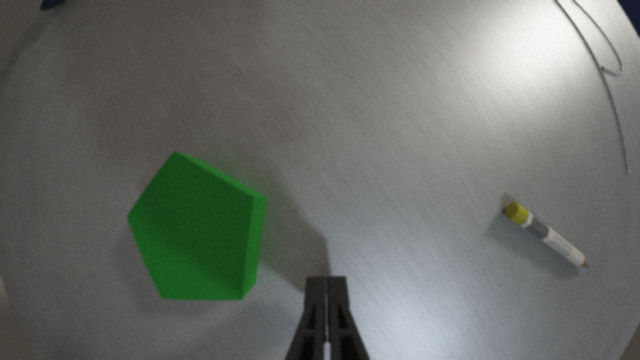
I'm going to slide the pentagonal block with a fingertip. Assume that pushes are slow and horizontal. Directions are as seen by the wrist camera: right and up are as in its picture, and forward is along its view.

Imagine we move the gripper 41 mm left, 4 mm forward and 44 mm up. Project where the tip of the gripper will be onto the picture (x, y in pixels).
(213, 170)

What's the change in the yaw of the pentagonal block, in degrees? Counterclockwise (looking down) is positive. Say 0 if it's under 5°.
35

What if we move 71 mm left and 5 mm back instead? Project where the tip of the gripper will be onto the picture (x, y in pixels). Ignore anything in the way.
(146, 283)

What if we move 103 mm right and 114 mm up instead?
(524, 38)

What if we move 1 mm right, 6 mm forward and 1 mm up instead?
(329, 287)
